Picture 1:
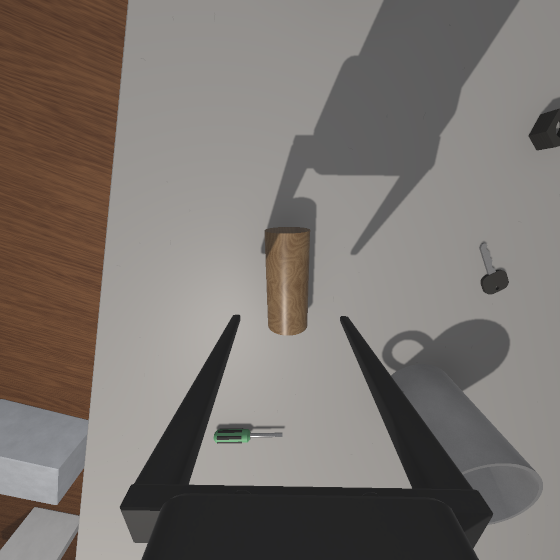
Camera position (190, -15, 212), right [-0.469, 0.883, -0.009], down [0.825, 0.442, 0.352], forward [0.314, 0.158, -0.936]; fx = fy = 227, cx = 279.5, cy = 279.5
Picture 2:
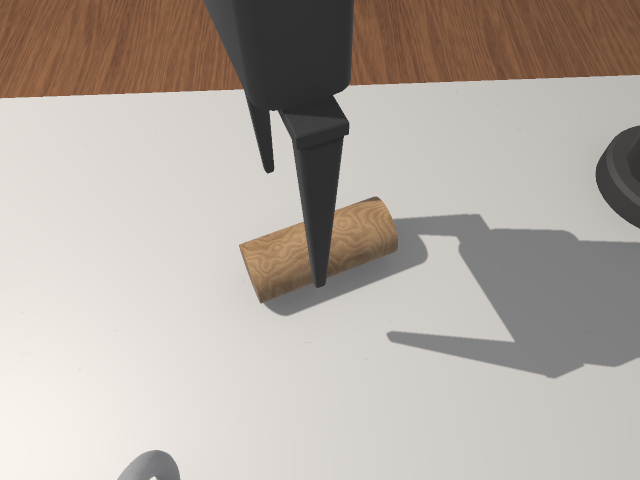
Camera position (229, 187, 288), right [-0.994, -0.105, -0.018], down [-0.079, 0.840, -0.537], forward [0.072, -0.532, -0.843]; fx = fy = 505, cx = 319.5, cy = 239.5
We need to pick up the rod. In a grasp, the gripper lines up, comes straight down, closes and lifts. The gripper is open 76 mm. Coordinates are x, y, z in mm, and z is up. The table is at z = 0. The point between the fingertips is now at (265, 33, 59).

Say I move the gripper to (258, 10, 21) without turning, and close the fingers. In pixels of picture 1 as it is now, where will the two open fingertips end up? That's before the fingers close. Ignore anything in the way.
(228, 279) and (313, 280)

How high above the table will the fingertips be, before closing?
21 mm

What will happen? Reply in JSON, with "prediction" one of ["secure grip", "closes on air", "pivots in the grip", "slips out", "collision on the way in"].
{"prediction": "secure grip"}

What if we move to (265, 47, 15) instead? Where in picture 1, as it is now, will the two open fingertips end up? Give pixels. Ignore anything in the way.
(261, 300) and (341, 301)

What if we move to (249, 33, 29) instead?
(254, 285) and (341, 286)

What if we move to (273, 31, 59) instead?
(234, 324) and (332, 325)
